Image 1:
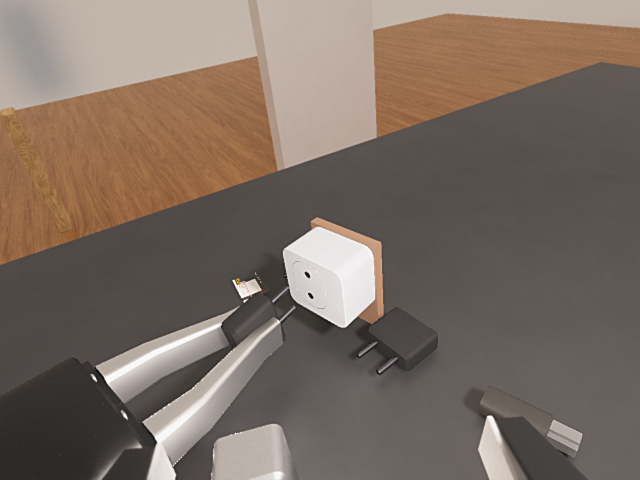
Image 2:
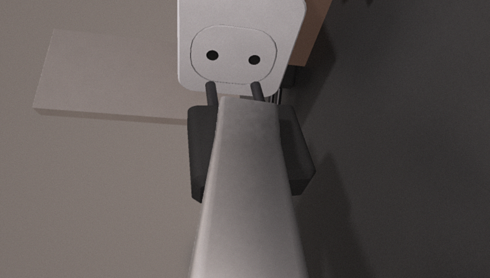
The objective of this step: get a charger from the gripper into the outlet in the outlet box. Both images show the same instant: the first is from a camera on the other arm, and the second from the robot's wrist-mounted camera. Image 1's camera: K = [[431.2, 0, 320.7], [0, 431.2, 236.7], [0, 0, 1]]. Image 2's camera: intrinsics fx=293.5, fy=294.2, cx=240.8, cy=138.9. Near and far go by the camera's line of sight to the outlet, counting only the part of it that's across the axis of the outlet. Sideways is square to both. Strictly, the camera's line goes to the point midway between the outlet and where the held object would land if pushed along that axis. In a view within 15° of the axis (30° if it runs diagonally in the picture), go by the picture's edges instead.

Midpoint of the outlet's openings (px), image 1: (309, 285)
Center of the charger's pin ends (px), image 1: (291, 297)
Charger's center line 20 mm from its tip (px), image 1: (270, 317)
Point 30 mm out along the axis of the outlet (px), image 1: (277, 310)
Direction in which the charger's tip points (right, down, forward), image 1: [0.64, -0.57, 0.51]
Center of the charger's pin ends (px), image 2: (233, 84)
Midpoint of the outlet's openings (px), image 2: (233, 57)
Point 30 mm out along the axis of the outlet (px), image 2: (235, 106)
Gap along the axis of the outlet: 1.62 cm
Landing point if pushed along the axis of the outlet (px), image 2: (232, 59)
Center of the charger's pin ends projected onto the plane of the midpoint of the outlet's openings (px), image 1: (307, 284)

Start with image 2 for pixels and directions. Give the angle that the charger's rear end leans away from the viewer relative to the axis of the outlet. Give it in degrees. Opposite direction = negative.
1

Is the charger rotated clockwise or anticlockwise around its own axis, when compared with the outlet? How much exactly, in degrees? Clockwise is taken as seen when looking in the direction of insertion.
Anticlockwise, 1°

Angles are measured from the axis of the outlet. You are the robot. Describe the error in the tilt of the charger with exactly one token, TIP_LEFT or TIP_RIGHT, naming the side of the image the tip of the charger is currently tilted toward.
TIP_LEFT

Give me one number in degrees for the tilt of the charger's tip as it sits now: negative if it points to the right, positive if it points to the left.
+7°

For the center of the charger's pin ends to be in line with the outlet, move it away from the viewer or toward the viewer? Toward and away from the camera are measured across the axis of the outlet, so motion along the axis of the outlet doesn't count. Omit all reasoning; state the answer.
Toward
